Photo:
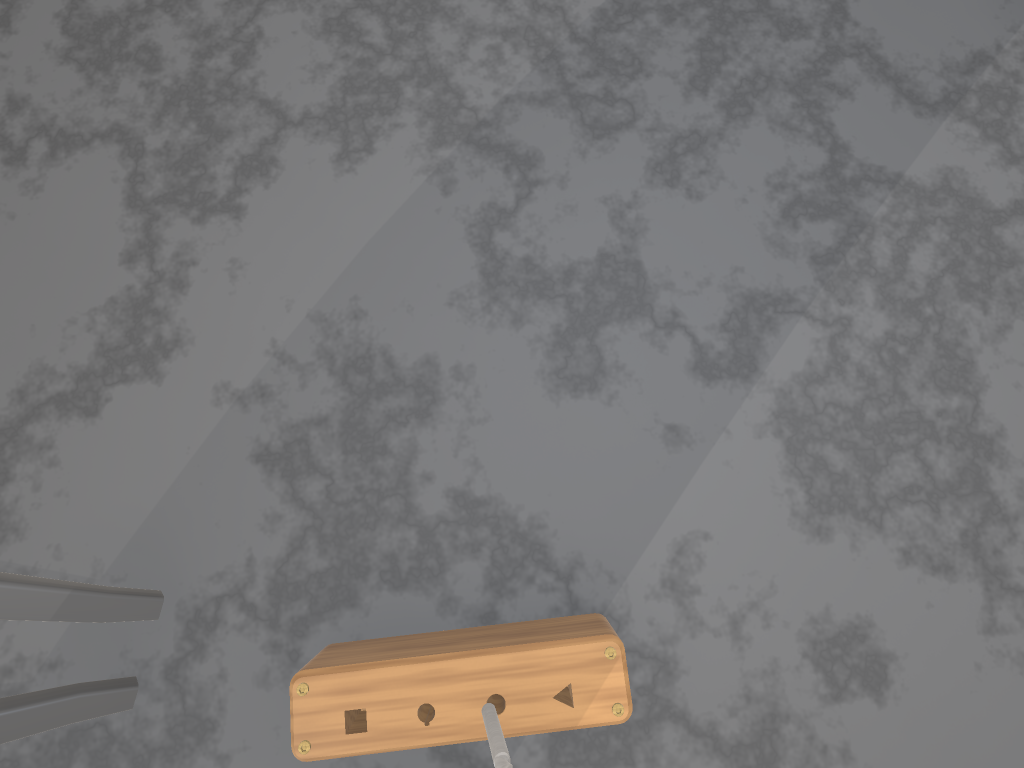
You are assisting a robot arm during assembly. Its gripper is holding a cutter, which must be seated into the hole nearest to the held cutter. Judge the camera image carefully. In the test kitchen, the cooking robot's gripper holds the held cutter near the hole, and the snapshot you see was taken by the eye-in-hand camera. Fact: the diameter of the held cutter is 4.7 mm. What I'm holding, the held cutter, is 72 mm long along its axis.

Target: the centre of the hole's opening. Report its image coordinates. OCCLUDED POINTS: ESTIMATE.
(496, 704)

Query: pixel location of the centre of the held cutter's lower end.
(488, 710)

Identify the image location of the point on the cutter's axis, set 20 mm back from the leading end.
(496, 739)

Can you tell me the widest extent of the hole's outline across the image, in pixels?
21

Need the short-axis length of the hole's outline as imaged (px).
19

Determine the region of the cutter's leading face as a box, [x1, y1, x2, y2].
[482, 703, 493, 716]

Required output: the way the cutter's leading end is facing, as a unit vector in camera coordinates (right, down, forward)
[-0.16, 0.18, 0.97]

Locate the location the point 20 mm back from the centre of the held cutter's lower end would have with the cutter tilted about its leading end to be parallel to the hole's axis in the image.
(485, 740)

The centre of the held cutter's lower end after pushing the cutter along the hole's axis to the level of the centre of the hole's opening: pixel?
(489, 703)

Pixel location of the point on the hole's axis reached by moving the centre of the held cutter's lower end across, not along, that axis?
(495, 711)

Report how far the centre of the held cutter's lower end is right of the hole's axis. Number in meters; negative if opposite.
-0.0025

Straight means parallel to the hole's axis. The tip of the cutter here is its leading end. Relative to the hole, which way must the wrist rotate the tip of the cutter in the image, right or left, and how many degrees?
Right, 9 degrees

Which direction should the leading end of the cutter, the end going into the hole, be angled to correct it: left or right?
right
